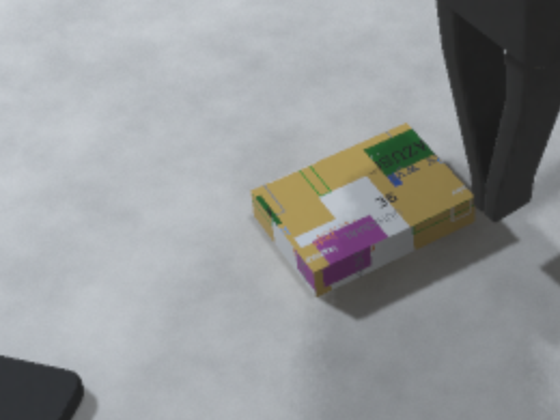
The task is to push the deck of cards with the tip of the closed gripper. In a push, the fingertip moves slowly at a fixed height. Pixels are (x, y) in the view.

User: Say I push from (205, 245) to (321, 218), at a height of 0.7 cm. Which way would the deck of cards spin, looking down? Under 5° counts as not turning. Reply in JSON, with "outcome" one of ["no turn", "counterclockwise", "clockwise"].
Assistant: {"outcome": "no turn"}
